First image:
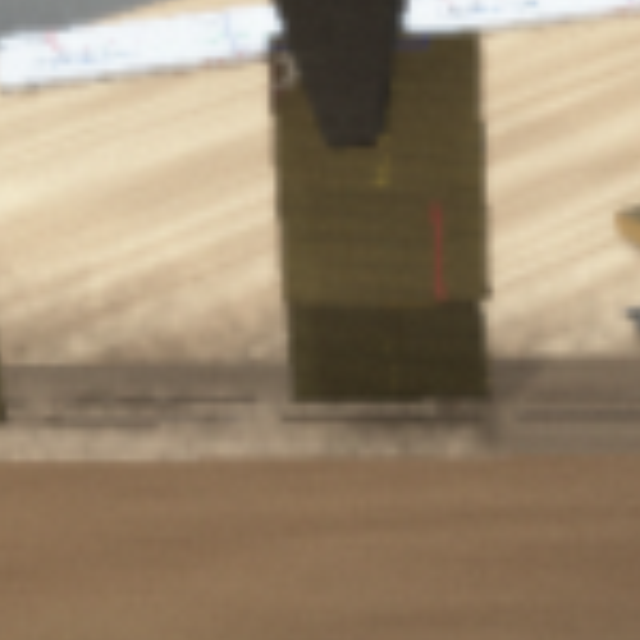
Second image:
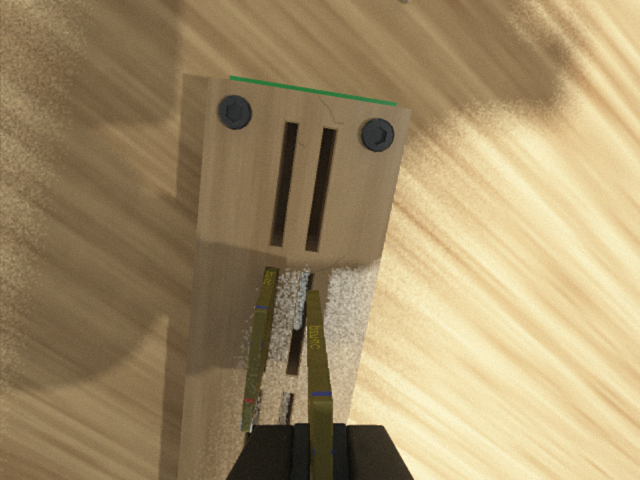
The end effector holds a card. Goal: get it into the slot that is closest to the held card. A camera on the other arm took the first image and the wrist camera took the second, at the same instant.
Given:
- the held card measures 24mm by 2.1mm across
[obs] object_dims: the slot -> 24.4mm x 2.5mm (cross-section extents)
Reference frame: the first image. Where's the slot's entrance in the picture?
[377, 417]
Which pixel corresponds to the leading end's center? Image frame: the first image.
[387, 301]
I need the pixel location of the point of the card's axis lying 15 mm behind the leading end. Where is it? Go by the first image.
[380, 176]
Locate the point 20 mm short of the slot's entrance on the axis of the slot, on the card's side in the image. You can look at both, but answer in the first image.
[362, 253]
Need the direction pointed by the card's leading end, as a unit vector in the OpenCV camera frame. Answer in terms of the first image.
[0.02, 0.96, 0.28]
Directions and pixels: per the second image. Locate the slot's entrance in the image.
[299, 326]
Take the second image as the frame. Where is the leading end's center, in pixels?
[312, 352]
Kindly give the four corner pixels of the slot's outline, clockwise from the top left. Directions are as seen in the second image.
[301, 272], [313, 274], [297, 376], [285, 375]
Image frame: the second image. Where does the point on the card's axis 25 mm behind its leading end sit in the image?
[319, 452]
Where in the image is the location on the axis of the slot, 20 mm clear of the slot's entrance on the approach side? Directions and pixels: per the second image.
[294, 382]
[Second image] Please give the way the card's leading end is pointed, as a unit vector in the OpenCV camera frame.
[-0.05, -0.25, 0.97]
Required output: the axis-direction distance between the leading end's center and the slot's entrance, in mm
15.0 mm
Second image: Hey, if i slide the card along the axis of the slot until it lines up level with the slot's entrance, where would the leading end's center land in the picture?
[313, 314]
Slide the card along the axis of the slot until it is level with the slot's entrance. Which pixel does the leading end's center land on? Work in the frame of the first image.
[398, 424]
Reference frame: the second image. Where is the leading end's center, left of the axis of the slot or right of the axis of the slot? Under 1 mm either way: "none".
right
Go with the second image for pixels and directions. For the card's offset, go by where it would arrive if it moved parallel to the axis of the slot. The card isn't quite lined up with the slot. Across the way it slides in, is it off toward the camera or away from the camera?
toward
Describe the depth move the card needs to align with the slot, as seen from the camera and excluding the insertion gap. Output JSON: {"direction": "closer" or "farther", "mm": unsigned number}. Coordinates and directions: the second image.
{"direction": "farther", "mm": 2.9}
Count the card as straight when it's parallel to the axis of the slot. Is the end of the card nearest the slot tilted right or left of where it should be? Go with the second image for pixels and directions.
left
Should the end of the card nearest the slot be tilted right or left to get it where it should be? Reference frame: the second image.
right
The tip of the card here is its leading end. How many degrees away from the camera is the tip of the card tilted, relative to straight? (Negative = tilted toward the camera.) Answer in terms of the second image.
2°
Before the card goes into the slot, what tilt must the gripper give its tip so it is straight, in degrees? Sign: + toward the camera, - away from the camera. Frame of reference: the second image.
+2°
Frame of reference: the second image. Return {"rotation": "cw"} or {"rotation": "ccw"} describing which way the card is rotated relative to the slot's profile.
{"rotation": "ccw"}
